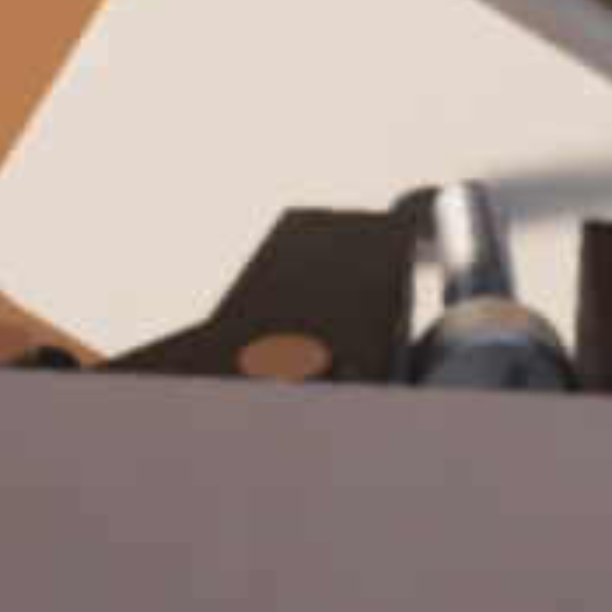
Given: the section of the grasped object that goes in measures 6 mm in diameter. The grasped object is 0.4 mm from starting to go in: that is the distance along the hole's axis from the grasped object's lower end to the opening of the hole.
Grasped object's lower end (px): (469, 209)
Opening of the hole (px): (432, 228)
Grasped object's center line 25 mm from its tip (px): (486, 355)
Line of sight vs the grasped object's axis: 24°
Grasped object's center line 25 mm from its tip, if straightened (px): (456, 353)
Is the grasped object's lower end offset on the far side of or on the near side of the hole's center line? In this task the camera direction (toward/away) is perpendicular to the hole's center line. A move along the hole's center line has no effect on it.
Near side
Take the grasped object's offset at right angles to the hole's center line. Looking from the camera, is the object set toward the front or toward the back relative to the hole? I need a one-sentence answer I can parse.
It is set toward the front.
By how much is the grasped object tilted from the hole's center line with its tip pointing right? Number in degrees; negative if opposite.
-5
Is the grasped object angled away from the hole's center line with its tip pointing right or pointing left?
Left
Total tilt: 5°
